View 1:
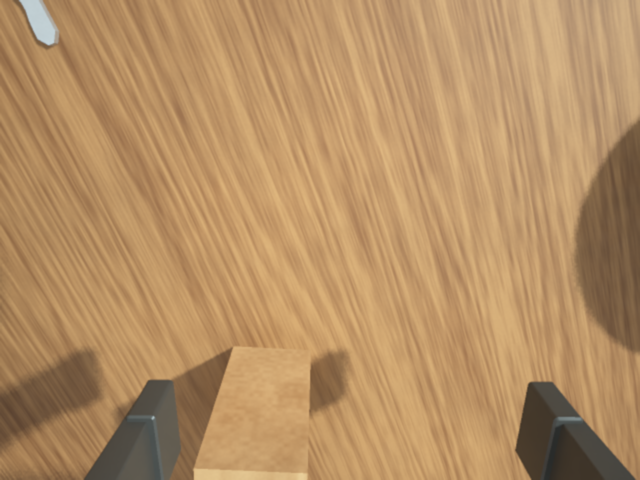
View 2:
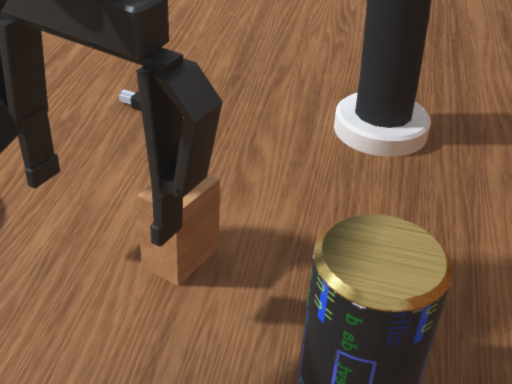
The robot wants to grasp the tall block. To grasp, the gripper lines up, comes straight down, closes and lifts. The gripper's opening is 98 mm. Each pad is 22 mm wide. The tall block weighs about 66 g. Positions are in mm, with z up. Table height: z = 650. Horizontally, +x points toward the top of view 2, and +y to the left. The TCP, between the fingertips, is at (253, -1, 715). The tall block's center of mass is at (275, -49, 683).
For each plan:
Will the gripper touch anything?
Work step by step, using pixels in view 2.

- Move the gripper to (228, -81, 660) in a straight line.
Path of the gripper's tip: (103, 205) to (221, 295)
Height above the table: 65 mm to 10 mm
After 76 mm, a finger hits the tall block at (139, 227).
Answer: Yes.
